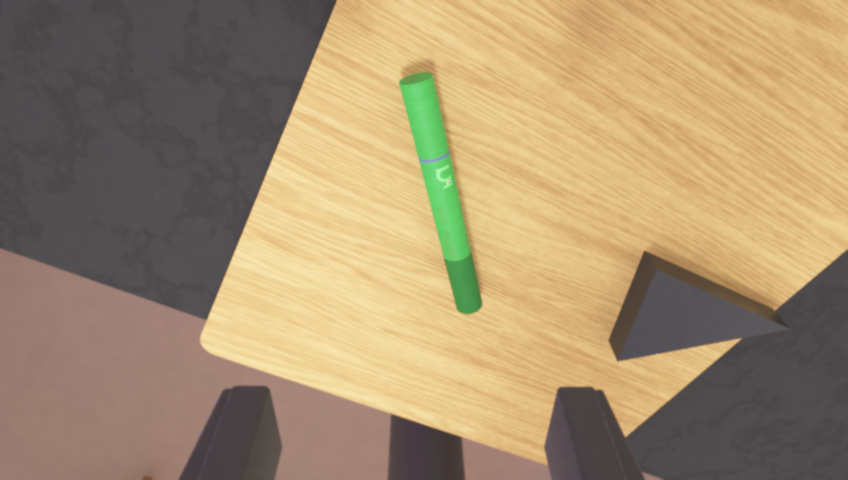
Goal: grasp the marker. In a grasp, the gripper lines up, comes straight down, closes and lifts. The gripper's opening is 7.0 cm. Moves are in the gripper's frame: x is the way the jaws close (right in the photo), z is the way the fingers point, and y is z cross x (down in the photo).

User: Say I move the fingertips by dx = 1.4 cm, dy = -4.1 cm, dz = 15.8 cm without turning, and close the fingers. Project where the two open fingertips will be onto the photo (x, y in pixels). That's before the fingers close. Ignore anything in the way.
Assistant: (371, 76) and (521, 78)

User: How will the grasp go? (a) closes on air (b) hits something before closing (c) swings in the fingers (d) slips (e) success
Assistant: e
